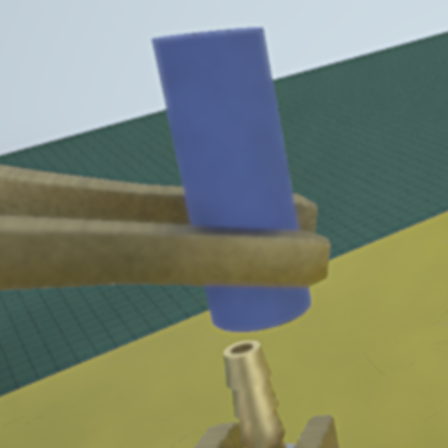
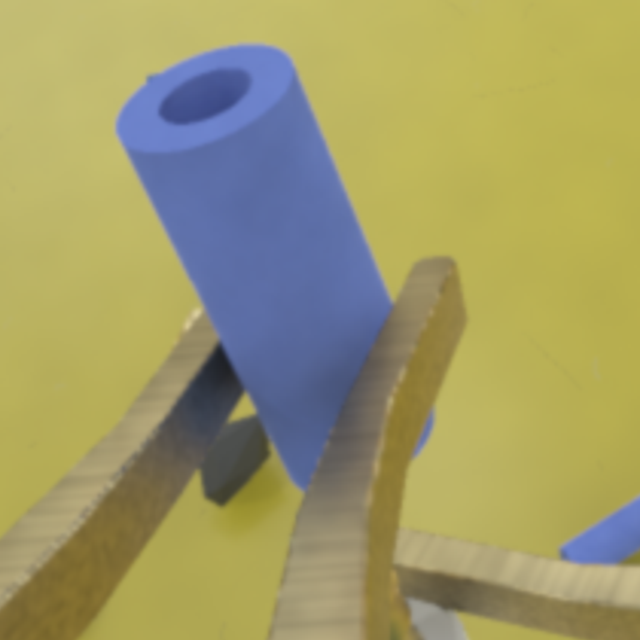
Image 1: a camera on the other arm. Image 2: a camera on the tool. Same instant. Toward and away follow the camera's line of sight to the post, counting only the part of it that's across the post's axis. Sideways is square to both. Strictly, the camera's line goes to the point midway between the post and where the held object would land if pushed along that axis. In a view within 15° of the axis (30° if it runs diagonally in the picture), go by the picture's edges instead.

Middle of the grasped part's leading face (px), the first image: (262, 313)
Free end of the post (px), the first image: (241, 348)
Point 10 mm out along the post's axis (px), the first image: (221, 265)
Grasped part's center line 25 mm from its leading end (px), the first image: (216, 76)
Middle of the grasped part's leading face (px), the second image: (362, 437)
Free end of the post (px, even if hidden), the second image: (330, 525)
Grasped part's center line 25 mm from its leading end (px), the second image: (231, 151)
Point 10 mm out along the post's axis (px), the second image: (285, 428)
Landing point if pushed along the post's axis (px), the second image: (381, 482)
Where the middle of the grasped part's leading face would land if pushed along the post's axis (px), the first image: (272, 352)
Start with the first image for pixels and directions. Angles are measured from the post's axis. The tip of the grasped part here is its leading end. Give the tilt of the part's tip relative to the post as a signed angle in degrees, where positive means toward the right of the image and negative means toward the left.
-2°
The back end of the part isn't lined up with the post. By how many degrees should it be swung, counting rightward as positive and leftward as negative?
-2°
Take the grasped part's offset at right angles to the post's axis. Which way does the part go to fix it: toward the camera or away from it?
Away from the camera, 3.0 mm.
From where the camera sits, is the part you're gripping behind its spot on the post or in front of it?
In front
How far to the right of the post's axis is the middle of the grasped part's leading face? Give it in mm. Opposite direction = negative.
3.0
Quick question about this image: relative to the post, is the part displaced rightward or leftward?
It's displaced rightward.
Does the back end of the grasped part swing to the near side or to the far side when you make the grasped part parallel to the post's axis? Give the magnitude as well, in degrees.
Near side, 2°
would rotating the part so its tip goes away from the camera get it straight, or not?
yes
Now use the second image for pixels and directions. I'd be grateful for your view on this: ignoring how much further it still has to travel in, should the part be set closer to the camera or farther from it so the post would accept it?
closer
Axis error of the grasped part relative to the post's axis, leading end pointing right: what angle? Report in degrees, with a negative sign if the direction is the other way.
1
